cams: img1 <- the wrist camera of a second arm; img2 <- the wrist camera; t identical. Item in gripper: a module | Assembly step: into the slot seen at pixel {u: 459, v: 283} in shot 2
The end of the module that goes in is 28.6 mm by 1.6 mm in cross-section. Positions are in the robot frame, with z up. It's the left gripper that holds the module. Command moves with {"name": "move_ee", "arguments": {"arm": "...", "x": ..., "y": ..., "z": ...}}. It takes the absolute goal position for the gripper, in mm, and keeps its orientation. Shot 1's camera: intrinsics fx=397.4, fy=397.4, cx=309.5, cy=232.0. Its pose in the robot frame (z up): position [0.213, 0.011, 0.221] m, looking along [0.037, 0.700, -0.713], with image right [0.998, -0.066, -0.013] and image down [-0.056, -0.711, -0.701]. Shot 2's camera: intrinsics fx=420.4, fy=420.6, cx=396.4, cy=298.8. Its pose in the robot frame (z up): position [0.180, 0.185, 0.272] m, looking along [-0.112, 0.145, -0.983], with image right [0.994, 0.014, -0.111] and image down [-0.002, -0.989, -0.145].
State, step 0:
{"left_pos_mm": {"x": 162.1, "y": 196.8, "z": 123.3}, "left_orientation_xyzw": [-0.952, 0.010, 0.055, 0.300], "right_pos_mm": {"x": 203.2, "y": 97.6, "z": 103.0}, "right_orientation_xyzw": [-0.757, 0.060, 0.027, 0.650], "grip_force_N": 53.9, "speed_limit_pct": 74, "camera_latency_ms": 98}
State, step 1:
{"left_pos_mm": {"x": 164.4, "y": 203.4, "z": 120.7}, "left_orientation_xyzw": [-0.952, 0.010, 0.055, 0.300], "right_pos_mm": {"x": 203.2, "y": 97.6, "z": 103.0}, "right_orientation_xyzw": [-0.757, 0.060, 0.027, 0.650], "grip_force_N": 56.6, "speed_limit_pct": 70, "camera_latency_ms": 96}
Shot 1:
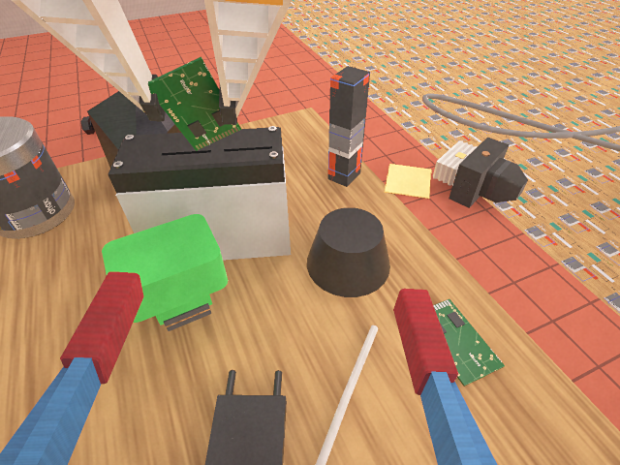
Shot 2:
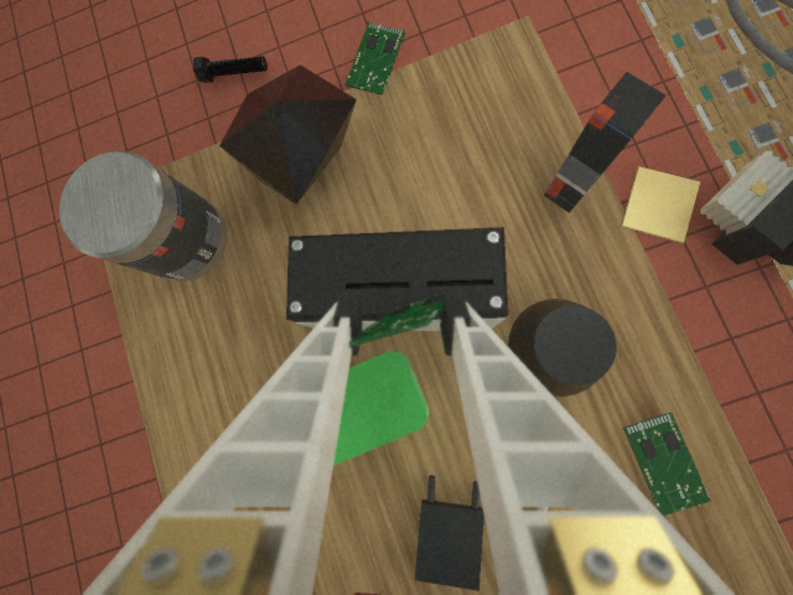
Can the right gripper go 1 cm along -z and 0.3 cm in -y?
{"name": "move_ee", "arguments": {"arm": "right", "x": 203.2, "y": 94.6, "z": 93.0}}
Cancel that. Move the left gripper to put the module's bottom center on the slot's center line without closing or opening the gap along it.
{"name": "move_ee", "arguments": {"arm": "left", "x": 179.0, "y": 213.5, "z": 120.7}}
